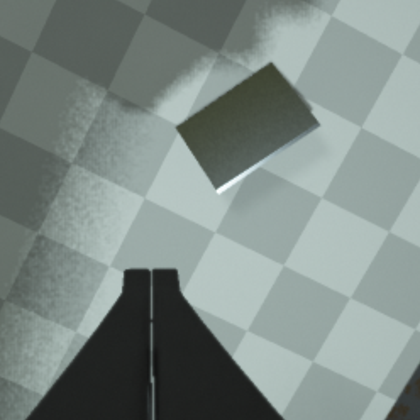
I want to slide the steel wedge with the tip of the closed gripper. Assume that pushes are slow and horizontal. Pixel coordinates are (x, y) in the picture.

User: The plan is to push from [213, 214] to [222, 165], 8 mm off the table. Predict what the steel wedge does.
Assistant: It slides, and turns clockwise by about 15° (seen from above).
